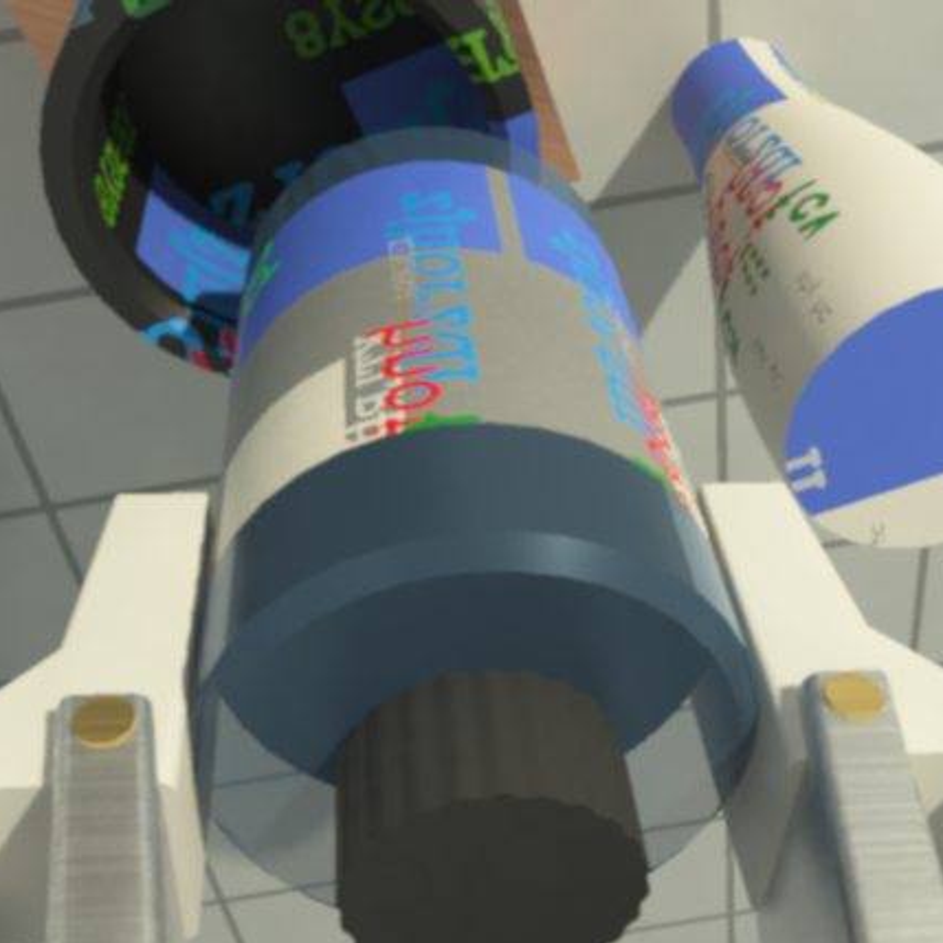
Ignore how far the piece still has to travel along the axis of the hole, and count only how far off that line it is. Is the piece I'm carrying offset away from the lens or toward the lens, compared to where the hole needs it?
It's offset away from the lens.
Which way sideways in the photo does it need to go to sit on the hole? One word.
left
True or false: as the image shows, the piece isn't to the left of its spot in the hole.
True
